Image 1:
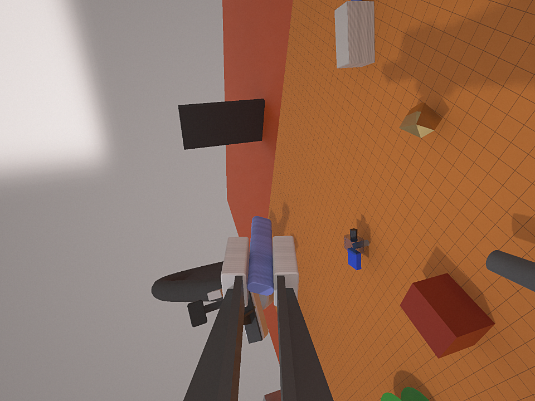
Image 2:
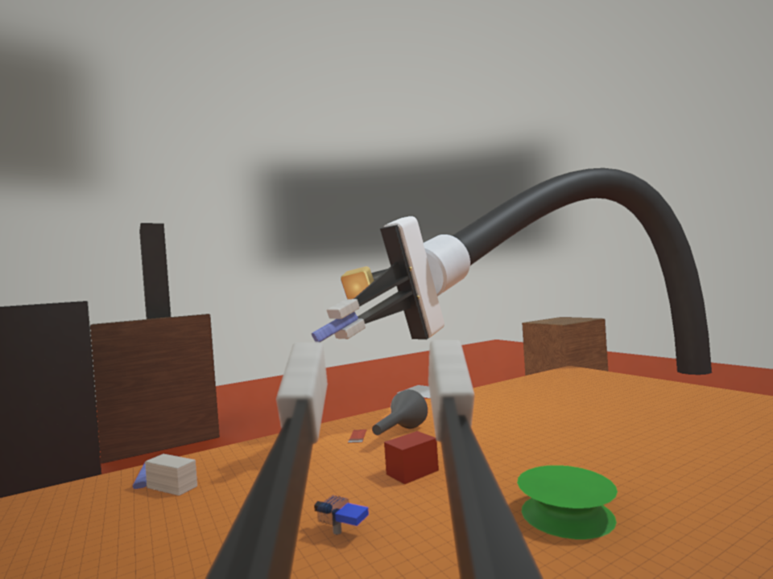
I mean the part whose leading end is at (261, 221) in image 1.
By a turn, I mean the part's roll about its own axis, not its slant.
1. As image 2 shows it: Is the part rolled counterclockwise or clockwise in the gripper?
Counterclockwise
